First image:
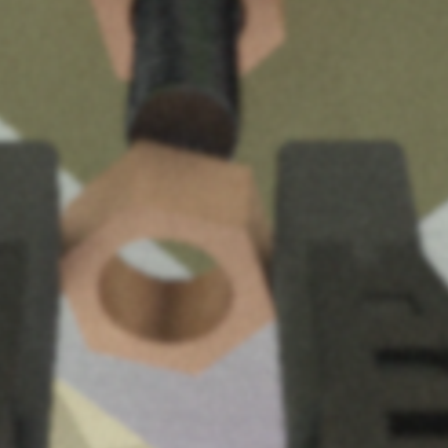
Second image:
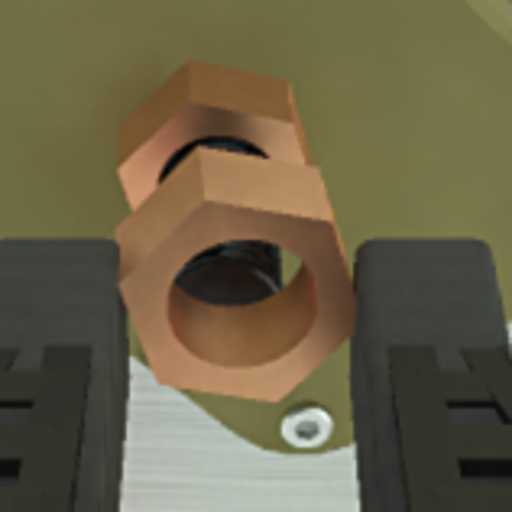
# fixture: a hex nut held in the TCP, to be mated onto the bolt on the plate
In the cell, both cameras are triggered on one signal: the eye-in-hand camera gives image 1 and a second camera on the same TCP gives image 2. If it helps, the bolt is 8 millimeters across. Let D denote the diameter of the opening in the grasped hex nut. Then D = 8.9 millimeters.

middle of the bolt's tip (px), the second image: (224, 314)
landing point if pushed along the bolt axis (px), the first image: (173, 212)
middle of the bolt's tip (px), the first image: (182, 136)
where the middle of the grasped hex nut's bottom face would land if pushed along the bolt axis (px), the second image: (232, 231)
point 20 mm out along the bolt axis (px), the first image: (174, 334)
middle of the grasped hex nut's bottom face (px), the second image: (233, 245)
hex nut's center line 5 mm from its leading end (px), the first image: (167, 274)
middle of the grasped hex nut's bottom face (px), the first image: (173, 226)
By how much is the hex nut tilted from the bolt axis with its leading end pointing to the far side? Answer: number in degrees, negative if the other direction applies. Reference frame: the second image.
1.5
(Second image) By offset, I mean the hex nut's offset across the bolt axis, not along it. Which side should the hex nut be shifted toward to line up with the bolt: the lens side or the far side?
the far side
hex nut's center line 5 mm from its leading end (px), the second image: (240, 288)
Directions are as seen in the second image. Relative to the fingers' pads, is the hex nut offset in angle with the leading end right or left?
left
